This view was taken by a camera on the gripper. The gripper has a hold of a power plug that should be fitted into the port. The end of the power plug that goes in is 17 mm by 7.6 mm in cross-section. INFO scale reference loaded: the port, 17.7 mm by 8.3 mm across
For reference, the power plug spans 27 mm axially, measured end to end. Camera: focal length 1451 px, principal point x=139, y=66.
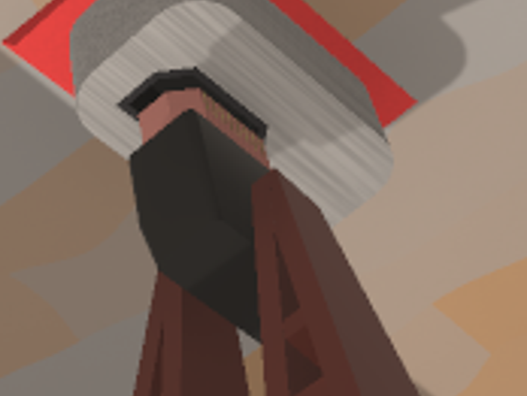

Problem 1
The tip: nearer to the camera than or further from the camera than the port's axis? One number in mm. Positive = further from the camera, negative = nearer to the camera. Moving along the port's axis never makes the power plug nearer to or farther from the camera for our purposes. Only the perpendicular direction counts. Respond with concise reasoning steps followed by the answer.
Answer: Tip at x=207, y=132, port at x=201, y=122
Gap along the axis ≈ 1.4 mm
Pushed straight in, it lands at x=206, y=125
Its miss has a component of 4.2 px further from the camera
Scale that way ≈ 6.41 px/mm
Offset = 4.2 / 6.41 = 0.7 mm
Answer: 0.7
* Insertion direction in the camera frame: [-0.11, -0.56, 0.82]
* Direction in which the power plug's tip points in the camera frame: [-0.11, -0.56, 0.82]
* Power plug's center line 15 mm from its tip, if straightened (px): x=227, y=211
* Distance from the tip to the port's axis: 0.8 mm
